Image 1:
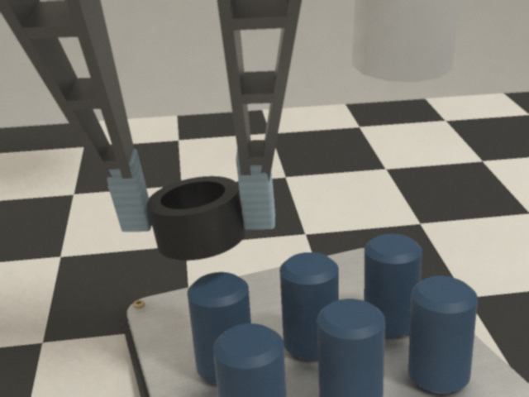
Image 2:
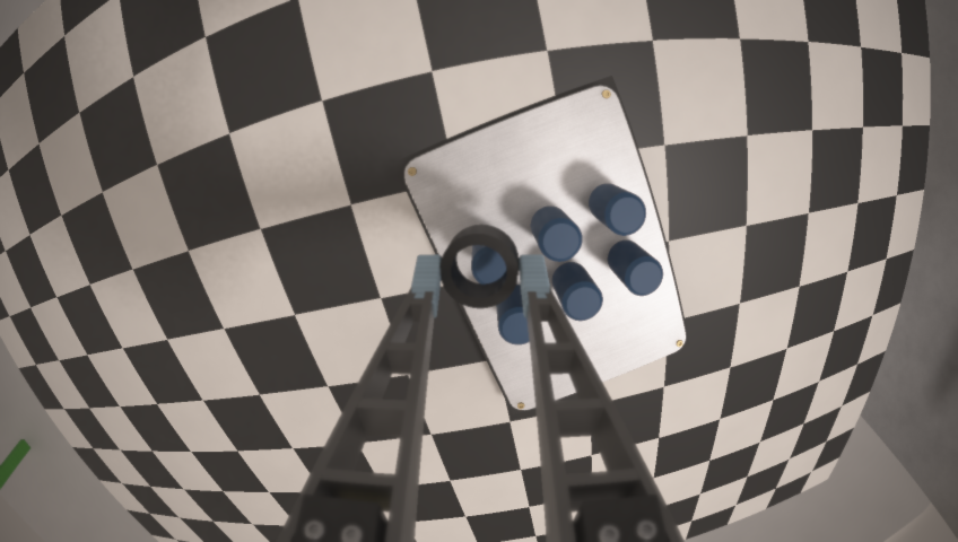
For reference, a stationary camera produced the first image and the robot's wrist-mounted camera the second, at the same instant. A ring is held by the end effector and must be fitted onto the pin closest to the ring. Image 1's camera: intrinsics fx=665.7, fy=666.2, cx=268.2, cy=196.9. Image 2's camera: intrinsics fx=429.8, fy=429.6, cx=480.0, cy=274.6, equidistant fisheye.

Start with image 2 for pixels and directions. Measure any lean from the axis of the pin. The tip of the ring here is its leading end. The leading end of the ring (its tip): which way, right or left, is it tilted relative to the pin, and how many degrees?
Right, 6°
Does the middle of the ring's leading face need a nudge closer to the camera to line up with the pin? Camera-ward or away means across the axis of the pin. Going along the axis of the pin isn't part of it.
No
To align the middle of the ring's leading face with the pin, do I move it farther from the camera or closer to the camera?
Farther
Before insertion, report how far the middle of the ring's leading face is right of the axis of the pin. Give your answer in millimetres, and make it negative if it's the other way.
-4.4
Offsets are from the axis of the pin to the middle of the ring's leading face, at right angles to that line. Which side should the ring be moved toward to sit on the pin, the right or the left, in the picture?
right
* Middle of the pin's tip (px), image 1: (217, 284)
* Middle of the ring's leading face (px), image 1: (202, 238)
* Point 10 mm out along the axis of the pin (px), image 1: (214, 256)
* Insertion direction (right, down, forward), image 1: [0.05, 0.91, 0.41]
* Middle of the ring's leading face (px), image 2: (482, 259)
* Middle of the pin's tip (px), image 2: (493, 268)
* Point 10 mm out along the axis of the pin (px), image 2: (494, 276)
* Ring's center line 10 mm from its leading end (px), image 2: (480, 267)
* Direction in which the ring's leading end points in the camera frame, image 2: [0.10, -0.33, 0.94]
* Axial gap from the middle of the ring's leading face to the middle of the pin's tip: 12.6 mm
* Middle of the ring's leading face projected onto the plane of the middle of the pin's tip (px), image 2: (482, 250)
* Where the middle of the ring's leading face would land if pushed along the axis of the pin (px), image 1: (205, 272)
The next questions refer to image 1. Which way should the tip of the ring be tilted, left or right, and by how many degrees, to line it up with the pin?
Left, 6 degrees
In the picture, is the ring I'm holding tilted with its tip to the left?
No
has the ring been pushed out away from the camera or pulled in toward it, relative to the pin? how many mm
pushed out away from the camera, 8.5 mm
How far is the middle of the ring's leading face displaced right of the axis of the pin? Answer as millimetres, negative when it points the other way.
-3.3
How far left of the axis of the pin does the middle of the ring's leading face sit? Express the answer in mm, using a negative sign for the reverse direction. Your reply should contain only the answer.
3.3
